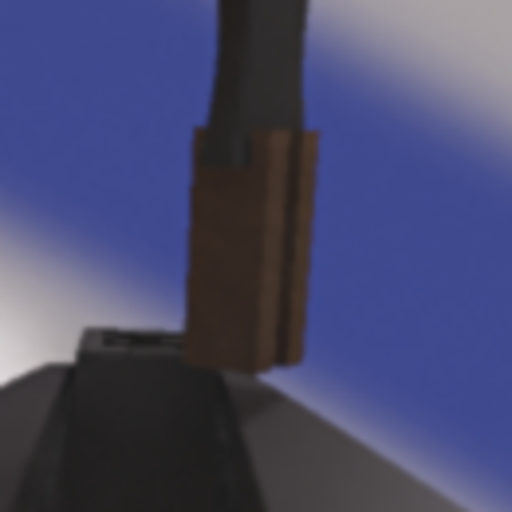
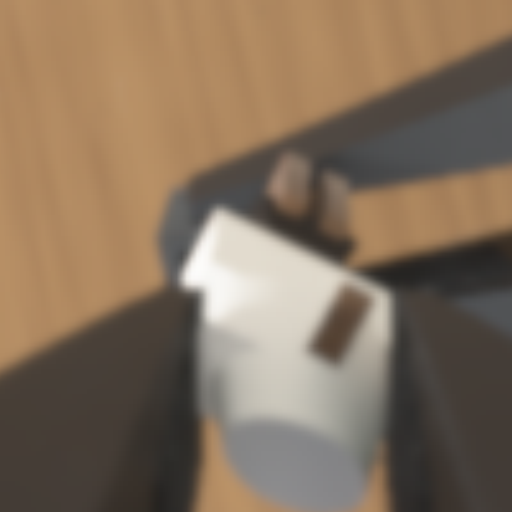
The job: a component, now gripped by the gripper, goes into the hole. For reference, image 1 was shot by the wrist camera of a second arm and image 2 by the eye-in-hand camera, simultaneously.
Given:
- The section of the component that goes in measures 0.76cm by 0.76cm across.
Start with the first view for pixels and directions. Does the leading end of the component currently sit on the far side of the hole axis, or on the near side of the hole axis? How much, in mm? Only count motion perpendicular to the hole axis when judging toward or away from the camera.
near side, 10.5 mm

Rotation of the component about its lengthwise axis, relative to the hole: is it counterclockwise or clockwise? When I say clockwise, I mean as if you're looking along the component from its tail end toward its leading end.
clockwise

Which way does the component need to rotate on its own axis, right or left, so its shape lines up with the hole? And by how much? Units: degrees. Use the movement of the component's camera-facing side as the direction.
right, 38 degrees

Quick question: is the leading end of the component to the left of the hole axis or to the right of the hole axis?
right

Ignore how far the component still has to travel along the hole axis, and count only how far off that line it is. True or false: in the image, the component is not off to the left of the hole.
True

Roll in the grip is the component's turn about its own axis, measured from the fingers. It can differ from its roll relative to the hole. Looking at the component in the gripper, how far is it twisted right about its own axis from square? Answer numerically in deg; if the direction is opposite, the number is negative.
-26

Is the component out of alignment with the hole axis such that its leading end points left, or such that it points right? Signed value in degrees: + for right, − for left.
0

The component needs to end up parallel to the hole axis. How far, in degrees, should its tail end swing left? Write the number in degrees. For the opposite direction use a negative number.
0

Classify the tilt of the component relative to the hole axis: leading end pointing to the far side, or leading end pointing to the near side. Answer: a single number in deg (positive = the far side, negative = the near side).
-1

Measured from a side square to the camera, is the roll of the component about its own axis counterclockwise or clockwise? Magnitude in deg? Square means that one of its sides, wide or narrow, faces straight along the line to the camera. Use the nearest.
clockwise, 33 degrees
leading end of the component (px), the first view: (243, 364)
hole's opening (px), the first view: (147, 340)
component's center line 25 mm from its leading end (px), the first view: (260, 60)
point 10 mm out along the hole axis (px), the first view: (151, 233)
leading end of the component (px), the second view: (301, 195)
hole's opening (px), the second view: (222, 282)
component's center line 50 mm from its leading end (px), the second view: (298, 337)
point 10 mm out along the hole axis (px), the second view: (218, 308)
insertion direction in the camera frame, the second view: [0.01, -0.36, 0.93]
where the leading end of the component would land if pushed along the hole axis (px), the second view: (301, 194)
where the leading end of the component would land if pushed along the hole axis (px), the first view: (243, 366)
